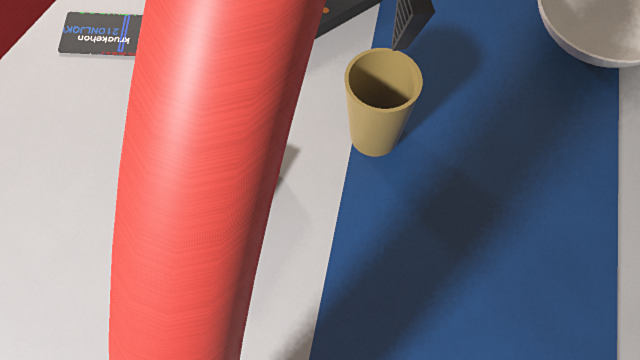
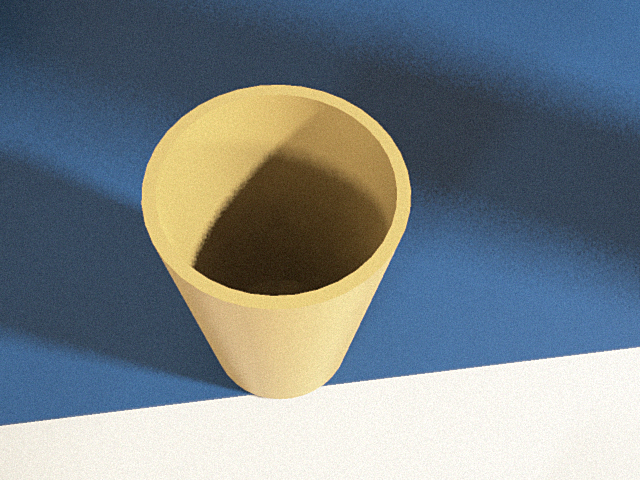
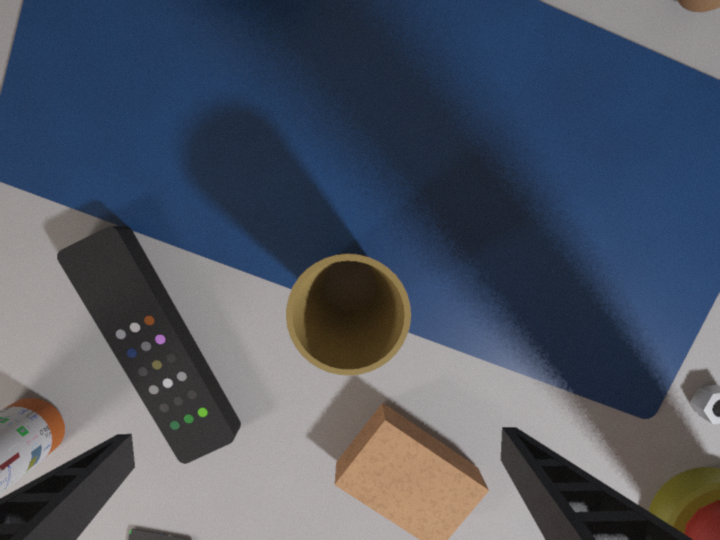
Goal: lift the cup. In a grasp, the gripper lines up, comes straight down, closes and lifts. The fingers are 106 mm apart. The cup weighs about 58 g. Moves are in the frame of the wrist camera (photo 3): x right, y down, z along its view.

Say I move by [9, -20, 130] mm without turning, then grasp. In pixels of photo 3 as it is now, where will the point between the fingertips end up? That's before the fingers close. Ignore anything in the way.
[355, 321]

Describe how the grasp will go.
It's held firmly, and lifts cleanly.

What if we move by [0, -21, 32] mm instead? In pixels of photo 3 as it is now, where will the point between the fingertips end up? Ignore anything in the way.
[327, 351]

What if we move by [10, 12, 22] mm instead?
[355, 453]

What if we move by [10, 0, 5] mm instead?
[353, 439]

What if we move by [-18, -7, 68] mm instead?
[294, 366]
